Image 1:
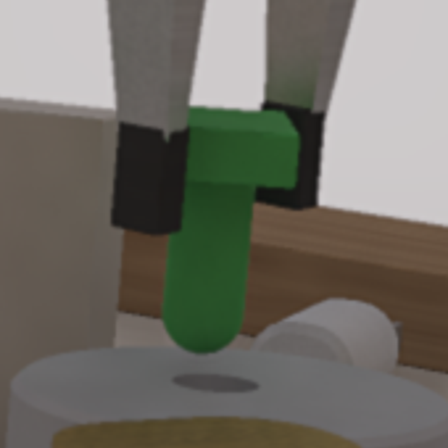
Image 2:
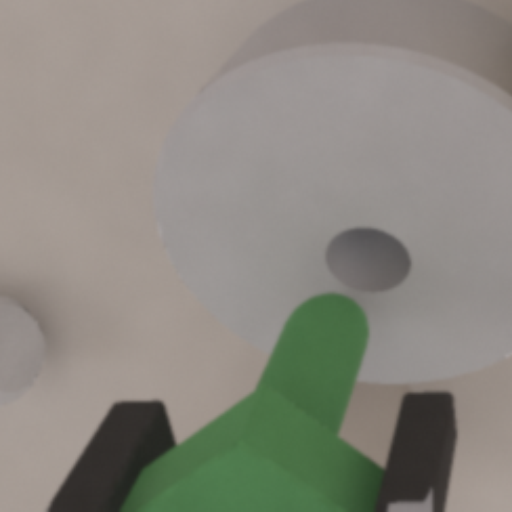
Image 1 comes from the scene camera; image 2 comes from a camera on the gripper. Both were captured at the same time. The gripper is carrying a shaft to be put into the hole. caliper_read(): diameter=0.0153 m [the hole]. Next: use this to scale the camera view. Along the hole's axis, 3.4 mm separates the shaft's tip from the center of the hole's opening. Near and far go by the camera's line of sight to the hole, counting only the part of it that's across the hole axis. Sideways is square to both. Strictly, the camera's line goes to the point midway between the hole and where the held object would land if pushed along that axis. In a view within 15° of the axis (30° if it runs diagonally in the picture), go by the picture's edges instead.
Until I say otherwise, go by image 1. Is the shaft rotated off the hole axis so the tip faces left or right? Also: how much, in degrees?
1° left

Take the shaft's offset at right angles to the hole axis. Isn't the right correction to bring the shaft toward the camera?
Yes

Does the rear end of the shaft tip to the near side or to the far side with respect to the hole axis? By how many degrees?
2° to the near side
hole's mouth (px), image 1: (215, 383)
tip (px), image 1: (199, 352)
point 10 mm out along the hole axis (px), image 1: (220, 325)
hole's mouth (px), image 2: (368, 260)
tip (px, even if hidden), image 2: (337, 306)
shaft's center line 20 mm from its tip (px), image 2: (301, 399)
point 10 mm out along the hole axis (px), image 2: (352, 302)
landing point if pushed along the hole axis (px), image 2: (343, 292)
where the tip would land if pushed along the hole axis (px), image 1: (198, 371)
